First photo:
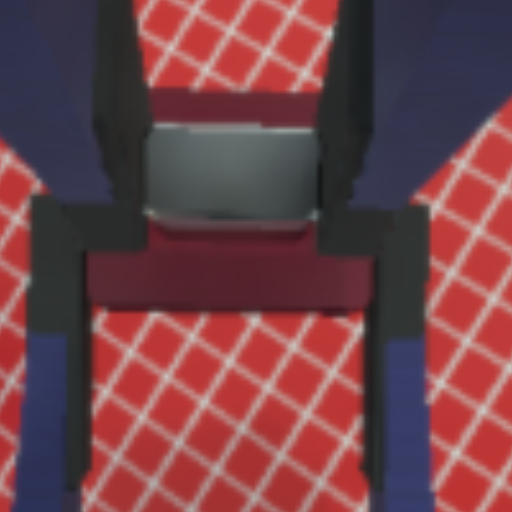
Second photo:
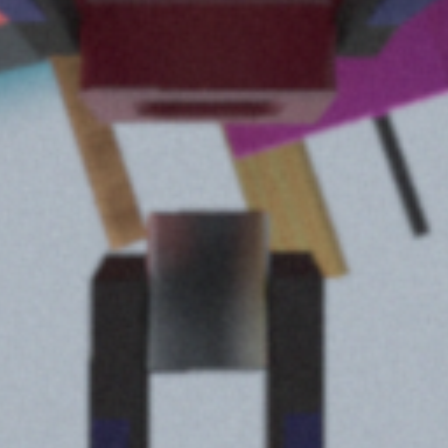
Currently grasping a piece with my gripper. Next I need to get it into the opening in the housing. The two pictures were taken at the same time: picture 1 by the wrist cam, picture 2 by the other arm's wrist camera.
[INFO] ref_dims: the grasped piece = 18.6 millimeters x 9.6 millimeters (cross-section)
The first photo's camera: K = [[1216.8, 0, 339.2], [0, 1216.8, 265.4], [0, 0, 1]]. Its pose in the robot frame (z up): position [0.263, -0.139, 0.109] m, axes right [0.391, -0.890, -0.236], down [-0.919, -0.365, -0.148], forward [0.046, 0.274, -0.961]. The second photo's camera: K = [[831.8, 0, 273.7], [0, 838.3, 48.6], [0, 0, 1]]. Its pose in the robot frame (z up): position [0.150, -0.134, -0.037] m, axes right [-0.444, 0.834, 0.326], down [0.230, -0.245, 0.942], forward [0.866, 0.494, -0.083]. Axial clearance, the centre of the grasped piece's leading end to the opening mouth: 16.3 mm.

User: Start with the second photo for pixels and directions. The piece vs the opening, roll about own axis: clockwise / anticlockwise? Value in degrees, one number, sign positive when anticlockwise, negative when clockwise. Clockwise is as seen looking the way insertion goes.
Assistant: 0
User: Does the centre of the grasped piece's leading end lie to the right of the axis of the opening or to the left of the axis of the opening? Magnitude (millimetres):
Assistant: 0.0 mm
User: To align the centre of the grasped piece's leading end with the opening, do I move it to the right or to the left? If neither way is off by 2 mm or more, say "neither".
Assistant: neither
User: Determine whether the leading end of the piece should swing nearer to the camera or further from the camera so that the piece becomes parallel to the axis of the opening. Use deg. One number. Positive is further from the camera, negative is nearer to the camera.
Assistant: 0
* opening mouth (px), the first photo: (232,197)
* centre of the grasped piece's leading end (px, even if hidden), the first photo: (232,188)
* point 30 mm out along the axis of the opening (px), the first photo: (232,179)
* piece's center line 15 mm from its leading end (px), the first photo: (232,178)
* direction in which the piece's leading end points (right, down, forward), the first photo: [-0.09, 0.01, 1.00]
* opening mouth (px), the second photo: (209,109)
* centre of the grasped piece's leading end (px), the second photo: (208,212)
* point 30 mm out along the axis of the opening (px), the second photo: (208,304)
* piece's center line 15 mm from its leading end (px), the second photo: (208,313)
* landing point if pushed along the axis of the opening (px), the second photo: (209,109)
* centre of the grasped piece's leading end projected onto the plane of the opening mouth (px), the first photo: (232,197)
